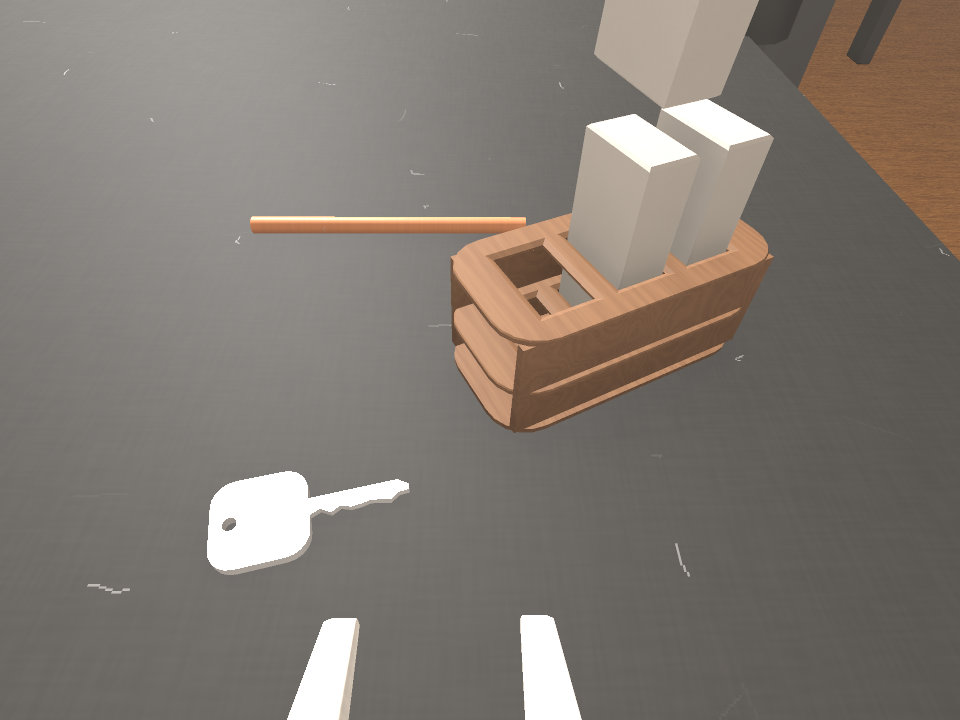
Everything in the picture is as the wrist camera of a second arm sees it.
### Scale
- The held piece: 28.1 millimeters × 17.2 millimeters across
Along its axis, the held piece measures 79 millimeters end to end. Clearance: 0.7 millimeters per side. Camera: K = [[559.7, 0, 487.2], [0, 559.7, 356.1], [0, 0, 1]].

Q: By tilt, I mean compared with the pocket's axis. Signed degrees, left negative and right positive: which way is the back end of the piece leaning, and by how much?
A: +3°
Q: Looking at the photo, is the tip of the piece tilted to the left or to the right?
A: To the left.
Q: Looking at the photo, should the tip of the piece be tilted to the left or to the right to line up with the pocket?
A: To the right.
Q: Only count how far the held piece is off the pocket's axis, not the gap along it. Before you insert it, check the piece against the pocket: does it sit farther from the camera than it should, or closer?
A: Farther
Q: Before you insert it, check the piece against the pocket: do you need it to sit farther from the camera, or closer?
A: Closer
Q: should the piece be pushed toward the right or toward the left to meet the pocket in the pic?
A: toward the left
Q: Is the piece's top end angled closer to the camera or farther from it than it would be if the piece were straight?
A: It's angled closer to the camera.
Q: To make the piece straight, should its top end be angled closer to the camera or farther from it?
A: It should be angled farther from the camera.
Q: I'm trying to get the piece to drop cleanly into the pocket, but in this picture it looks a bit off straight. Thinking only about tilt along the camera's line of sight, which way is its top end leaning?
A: Toward the camera
